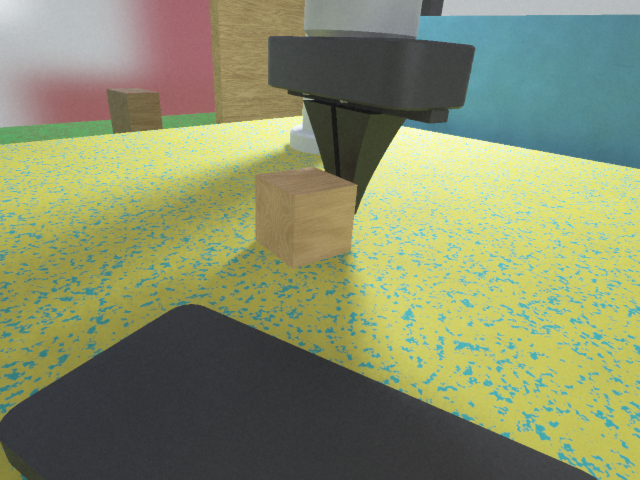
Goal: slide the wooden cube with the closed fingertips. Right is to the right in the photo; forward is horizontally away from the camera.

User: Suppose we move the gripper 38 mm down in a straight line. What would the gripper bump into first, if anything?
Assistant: The table
